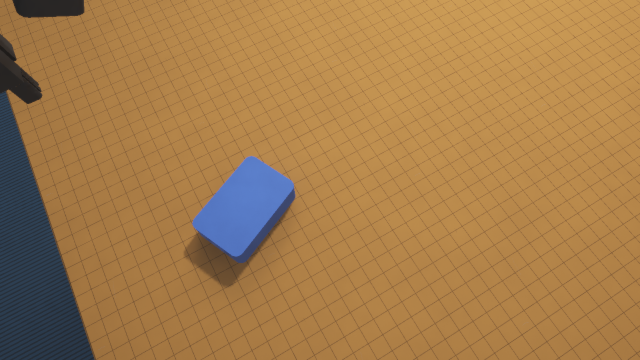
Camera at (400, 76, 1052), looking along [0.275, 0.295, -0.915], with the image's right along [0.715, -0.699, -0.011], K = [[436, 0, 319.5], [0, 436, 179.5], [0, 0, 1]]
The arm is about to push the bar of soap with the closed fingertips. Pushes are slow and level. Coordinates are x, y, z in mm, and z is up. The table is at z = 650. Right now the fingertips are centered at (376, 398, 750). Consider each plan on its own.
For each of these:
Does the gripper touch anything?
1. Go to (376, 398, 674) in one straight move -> No
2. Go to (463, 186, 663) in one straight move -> Yes
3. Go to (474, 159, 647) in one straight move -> Yes
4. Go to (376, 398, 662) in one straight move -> No
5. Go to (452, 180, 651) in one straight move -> Yes
